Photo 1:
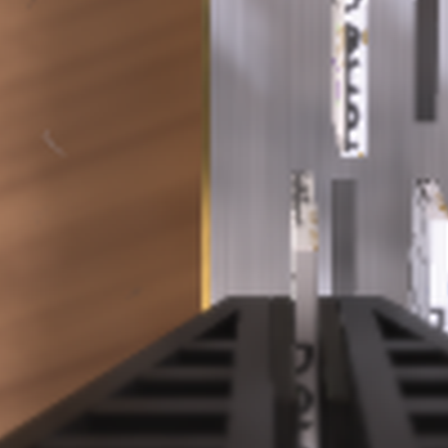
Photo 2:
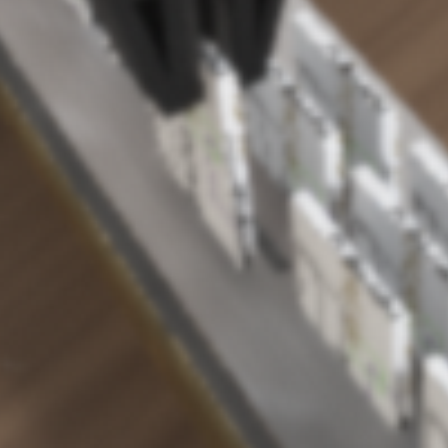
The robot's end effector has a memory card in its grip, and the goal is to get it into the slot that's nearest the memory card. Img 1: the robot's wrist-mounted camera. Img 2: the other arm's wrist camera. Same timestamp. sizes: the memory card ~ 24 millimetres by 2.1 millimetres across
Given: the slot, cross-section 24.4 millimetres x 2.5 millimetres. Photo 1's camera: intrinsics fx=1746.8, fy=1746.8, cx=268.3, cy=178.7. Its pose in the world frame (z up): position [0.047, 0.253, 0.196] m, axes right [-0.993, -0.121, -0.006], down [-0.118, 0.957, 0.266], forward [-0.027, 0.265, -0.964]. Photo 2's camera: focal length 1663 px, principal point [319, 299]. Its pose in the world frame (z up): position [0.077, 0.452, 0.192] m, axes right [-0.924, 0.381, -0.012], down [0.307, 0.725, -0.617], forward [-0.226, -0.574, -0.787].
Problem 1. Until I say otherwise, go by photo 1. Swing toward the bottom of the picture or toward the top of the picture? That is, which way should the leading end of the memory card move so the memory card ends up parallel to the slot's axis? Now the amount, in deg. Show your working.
Leading end at [301, 286]
30 mm back along its center line: [305, 377]
If it were straight, that would be at [305, 373]
The difference has a component of 4.4 px toward the bottom of the picture
At about 11.17 px/mm, that's 4.4 / 11.17 = 0.4 mm
Its tail end leans asin(0.4 / 30) = 1° that way, so its leading end points toward the top of the picture
=> Down, 1°

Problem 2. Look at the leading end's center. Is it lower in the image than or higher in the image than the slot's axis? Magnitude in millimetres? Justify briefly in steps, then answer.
Leading end at [301, 286], slot at [343, 293]
Gap along the axis ≈ 2.2 mm
Pushed straight in, it lands at [300, 281]
Its miss has a component of 12.2 px toward the top of the picture
Scale that way ≈ 9.31 px/mm
Offset = 12.2 / 9.31 = 1.3 mm
=> Higher, 1.3 mm

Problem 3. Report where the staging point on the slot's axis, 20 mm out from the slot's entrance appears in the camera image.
[351, 348]

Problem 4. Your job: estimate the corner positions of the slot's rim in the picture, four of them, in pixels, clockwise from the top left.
[332, 178], [356, 179], [353, 405], [330, 405]

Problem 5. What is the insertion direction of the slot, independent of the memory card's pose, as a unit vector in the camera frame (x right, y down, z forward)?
[0.01, -0.19, 0.98]

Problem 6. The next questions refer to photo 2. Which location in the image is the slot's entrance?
[242, 215]

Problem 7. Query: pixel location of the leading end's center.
[207, 210]

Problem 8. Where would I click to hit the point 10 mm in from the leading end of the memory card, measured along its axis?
[199, 155]

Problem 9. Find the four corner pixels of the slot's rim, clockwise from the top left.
[194, 165], [210, 159], [293, 267], [277, 275]

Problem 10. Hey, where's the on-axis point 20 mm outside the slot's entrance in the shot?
[228, 102]

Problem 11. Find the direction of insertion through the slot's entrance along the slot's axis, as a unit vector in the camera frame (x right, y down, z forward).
[0.05, 0.67, 0.74]

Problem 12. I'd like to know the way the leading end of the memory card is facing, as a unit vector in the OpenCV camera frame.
[0.05, 0.66, 0.75]

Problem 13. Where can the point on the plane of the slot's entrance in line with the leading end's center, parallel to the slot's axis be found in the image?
[208, 221]

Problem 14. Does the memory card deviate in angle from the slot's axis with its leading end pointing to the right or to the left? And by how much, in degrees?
0°

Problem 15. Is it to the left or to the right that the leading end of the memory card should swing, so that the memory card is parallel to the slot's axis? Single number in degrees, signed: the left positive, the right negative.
0
